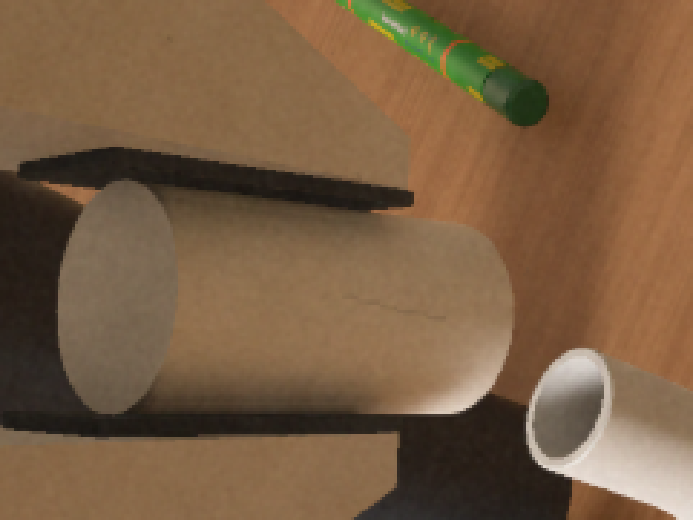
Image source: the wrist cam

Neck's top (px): x=567, y=407
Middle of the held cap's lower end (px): x=450, y=318
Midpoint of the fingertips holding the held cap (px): x=358, y=312
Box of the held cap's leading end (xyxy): [389, 224, 516, 413]
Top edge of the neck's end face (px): x=591, y=347
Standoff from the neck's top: 16 mm
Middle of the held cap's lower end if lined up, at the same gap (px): x=435, y=356
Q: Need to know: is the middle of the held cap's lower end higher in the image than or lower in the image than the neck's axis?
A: Higher
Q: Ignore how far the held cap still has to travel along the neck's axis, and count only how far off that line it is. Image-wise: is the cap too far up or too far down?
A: Too far up
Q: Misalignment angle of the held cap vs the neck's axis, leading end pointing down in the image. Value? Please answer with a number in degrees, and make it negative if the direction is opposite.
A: -14
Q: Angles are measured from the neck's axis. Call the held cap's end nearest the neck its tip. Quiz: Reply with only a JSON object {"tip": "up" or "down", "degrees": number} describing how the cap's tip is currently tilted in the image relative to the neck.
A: {"tip": "up", "degrees": 14}
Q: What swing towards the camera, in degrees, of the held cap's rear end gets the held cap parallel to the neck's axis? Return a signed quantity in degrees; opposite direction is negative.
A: -10
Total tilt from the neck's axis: 17 degrees
